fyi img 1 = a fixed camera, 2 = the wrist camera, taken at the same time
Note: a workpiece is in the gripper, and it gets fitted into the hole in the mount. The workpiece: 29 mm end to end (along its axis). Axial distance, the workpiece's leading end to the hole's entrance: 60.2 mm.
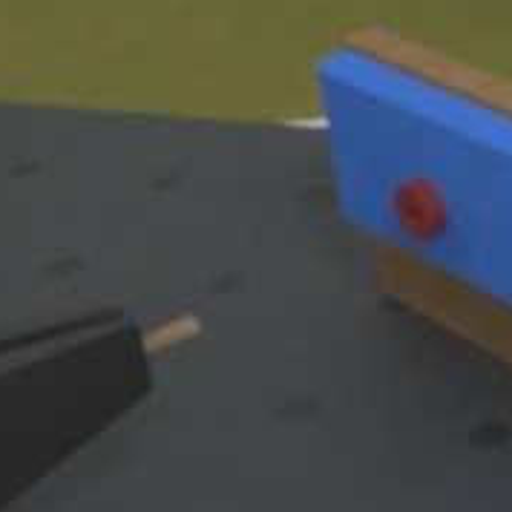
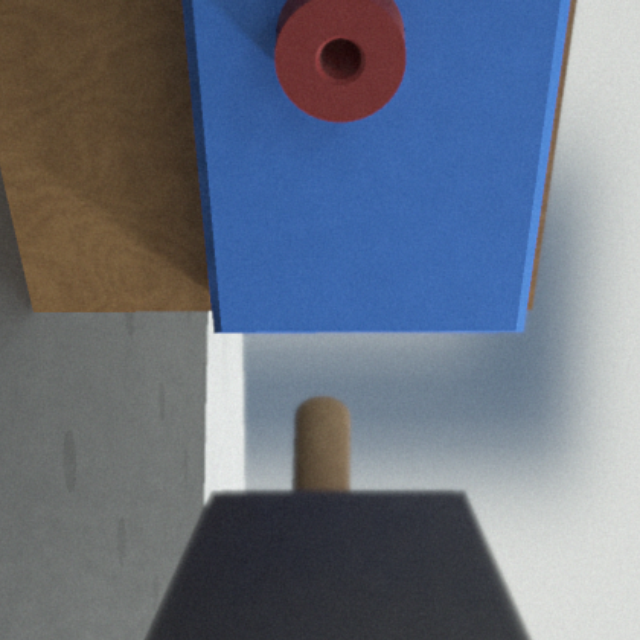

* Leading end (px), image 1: [194, 324]
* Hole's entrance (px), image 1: [411, 214]
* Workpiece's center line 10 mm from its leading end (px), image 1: [153, 343]
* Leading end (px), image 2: [322, 417]
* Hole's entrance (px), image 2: [340, 61]
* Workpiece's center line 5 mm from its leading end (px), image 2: [321, 458]
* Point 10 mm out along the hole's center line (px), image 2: [341, 105]
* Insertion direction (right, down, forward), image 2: [-0.01, -0.76, 0.65]
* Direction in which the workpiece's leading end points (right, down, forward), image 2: [0.00, -0.73, 0.68]
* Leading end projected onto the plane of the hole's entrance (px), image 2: [323, 65]
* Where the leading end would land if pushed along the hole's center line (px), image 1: [413, 221]

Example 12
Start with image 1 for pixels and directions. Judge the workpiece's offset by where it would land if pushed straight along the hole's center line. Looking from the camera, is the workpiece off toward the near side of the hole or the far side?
Far side

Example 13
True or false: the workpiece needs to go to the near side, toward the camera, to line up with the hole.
True

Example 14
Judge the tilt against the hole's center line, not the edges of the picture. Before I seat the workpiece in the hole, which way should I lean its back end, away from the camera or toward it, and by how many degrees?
Toward the camera, by 2.0 degrees.
